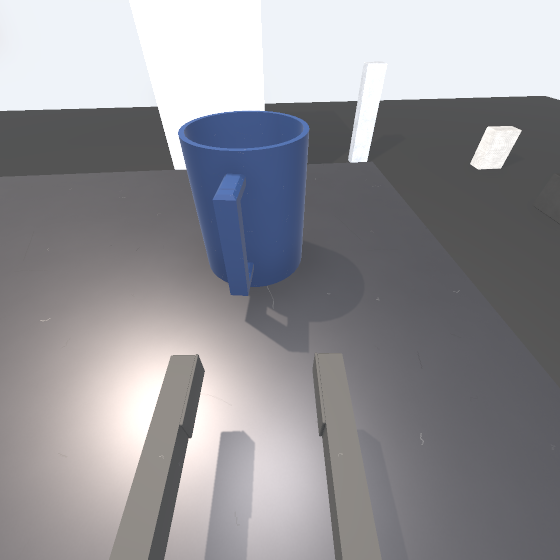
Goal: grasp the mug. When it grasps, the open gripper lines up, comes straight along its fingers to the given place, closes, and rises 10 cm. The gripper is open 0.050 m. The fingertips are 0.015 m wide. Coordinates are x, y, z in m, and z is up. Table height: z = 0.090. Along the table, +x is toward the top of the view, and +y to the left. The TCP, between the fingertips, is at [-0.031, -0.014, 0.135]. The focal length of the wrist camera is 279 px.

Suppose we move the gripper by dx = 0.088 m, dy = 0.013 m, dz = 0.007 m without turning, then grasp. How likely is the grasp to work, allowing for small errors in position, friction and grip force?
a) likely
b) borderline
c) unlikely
a

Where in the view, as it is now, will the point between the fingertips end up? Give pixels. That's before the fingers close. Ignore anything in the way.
[245, 235]

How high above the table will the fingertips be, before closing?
0.052 m
